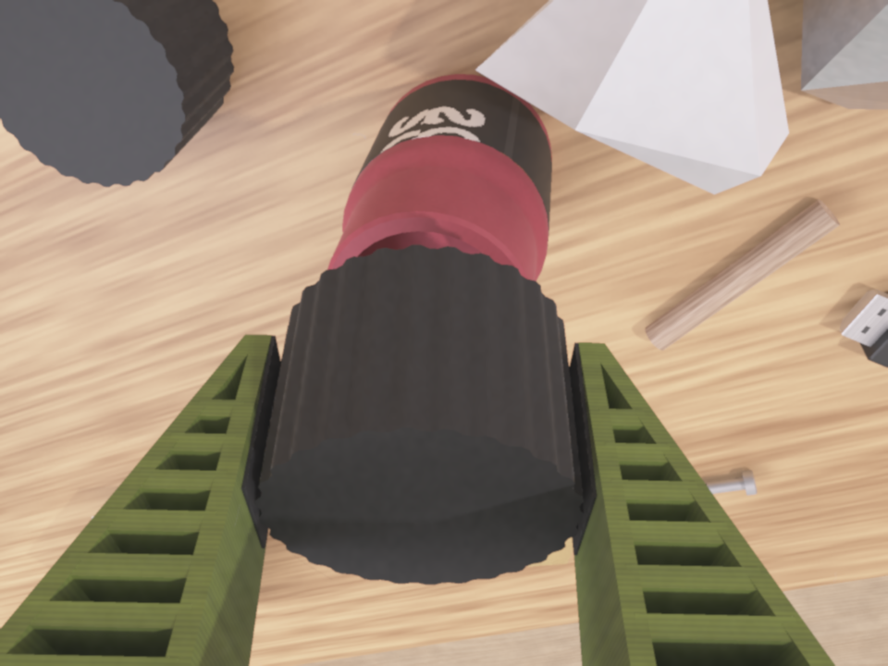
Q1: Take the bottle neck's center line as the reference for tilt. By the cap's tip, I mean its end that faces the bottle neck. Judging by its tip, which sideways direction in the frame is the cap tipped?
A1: Left
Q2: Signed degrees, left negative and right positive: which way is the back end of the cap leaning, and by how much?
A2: +8.8°
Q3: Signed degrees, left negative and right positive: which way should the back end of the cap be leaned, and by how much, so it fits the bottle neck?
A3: -8.8°
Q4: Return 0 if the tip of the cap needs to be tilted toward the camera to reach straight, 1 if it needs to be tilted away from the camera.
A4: 1
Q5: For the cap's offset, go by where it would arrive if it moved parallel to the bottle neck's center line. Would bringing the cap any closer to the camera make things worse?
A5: Yes
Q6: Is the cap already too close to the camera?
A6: Yes
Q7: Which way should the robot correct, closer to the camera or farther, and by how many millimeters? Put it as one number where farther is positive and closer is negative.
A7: +6.2 mm
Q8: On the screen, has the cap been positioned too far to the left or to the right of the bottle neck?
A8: It has been positioned too far to the right.
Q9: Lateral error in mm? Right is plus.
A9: 1.6 mm
